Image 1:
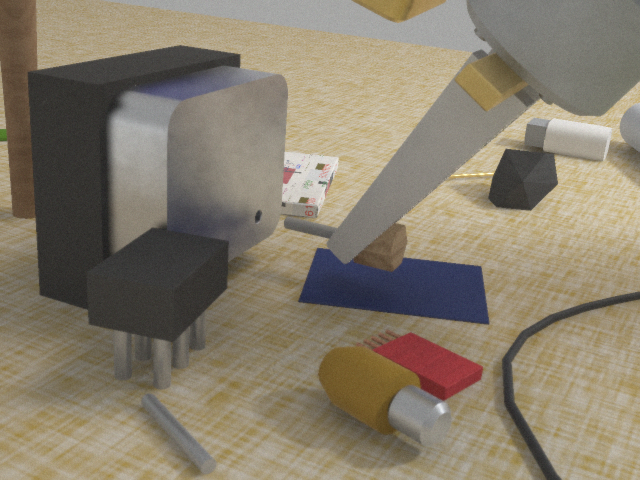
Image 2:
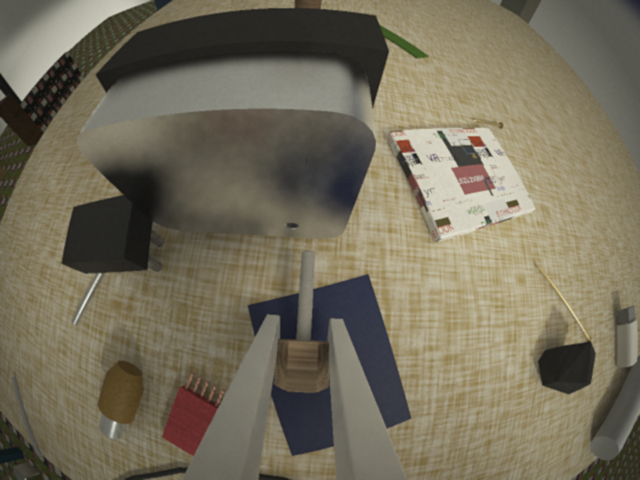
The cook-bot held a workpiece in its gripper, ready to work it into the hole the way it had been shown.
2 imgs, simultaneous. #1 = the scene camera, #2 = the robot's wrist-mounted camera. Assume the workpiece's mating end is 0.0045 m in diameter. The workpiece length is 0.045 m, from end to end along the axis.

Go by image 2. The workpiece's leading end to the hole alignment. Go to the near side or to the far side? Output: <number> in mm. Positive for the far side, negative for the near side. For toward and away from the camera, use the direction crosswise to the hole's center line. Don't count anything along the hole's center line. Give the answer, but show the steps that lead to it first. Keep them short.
Image 2: leading end at [308, 252], hole at [292, 226]
Image 1: leading end at [286, 222], hole at [258, 216]
Let g be the gap along the axis, d the offset away from image 2's camera, and s the offset to the right in image 2
s ≈ 6.2 mm
In image 2 it looks 8.3 mm out along the axis: 0.92 g + 0.39 d - 0.02 s = 8.3
In image 1 it looks -0.3 mm across the axis (down is positive): 0.94 d - 0.34 s = -0.3
Solving: g = 8.3 mm, d = 1.9 mm
Final answer: -1.9
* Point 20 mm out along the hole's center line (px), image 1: [307, 228]
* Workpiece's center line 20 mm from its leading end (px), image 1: [335, 233]
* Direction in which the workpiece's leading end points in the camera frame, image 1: [-0.90, -0.21, 0.38]
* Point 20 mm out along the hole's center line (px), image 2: [287, 284]
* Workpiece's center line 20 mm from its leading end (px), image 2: [305, 311]
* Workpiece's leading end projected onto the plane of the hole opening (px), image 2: [309, 229]
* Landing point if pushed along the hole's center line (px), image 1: [266, 217]
